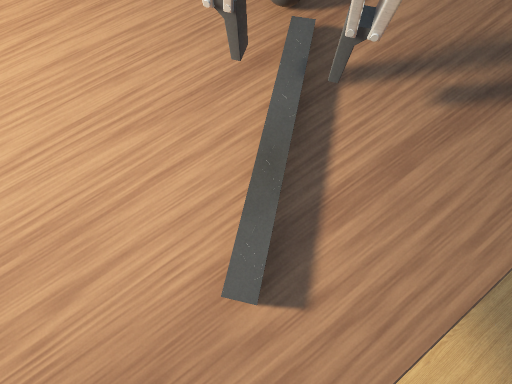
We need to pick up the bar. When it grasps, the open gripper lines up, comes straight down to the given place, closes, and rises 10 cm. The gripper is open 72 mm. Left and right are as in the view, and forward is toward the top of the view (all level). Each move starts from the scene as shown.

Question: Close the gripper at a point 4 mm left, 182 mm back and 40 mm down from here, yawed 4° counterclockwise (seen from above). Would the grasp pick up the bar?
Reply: No.

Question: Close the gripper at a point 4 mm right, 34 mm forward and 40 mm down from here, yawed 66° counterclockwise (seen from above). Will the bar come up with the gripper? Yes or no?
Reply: No

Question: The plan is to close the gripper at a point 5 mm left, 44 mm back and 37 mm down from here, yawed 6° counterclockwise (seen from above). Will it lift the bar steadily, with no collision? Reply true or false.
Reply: true

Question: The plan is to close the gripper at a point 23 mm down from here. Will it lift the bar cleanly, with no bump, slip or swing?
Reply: No.

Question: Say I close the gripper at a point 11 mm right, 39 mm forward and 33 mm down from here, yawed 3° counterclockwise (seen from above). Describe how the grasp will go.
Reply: It's held firmly, and lifts cleanly.

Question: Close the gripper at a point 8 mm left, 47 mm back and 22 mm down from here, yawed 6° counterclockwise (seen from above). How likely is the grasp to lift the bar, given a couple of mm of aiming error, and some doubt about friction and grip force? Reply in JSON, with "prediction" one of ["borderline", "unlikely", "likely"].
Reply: {"prediction": "unlikely"}

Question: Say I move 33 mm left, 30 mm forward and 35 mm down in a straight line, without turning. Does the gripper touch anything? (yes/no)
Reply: yes
